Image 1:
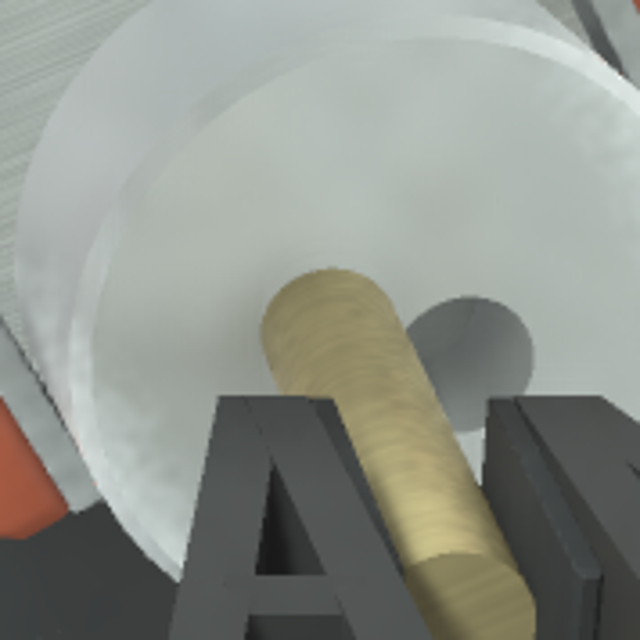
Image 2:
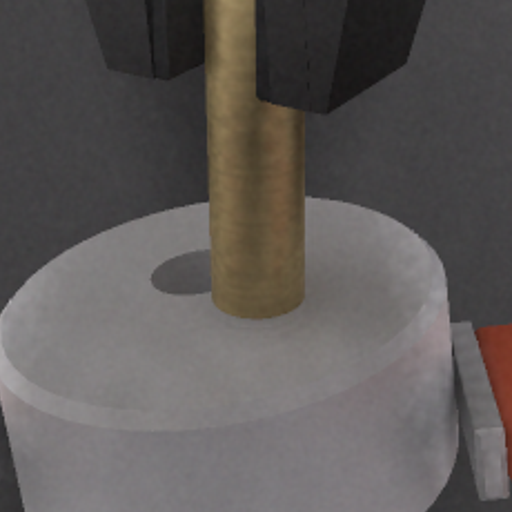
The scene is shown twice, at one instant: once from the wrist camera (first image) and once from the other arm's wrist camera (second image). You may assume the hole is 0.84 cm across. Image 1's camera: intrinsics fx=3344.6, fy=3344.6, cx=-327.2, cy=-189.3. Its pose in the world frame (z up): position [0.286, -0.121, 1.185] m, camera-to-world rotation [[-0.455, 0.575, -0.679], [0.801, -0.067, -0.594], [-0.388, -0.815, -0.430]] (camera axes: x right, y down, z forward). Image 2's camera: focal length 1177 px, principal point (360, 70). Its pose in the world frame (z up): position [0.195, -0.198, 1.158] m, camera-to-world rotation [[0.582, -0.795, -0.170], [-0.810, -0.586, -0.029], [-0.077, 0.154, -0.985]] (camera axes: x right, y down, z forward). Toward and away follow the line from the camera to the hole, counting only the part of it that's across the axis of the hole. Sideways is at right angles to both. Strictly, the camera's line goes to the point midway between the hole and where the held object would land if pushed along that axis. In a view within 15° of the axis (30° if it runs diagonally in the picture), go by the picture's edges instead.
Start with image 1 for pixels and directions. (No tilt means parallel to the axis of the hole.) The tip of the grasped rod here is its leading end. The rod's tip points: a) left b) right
b
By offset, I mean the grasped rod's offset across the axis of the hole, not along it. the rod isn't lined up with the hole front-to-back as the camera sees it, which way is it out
forward, toward the camera
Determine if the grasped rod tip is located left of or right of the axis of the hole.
left
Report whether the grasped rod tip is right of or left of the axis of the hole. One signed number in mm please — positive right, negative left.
-4.8
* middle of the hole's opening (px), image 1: (462, 365)
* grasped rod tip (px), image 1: (329, 331)
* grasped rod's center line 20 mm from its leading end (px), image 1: (403, 504)
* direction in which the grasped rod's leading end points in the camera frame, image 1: [0.00, -0.29, 0.96]
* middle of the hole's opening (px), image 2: (198, 271)
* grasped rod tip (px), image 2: (258, 294)
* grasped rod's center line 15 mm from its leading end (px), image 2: (256, 125)
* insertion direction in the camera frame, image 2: [0.10, 0.95, 0.31]
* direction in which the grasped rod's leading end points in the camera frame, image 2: [-0.02, 0.94, 0.33]
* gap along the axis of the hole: 0.6 mm
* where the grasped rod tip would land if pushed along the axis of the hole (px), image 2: (259, 300)
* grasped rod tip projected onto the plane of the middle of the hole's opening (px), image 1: (325, 327)
